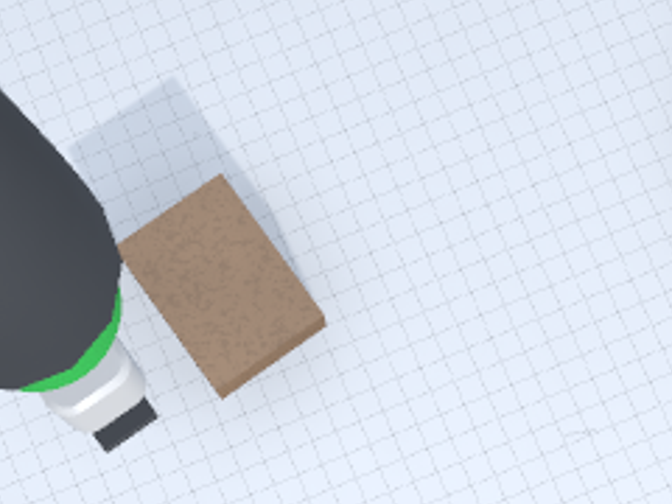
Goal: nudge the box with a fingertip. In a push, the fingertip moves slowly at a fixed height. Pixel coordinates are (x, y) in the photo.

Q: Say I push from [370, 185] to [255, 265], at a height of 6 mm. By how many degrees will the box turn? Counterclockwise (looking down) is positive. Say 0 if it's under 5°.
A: 0
